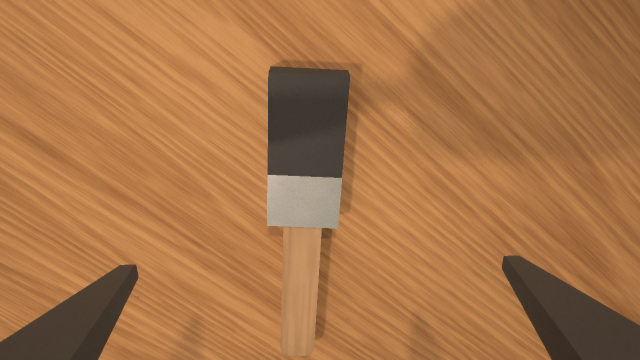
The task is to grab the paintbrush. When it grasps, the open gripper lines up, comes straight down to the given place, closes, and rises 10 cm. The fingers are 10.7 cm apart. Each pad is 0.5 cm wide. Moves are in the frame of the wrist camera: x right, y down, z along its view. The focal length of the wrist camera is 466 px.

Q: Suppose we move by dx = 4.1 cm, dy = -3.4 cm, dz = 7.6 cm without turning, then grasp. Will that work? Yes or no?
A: No
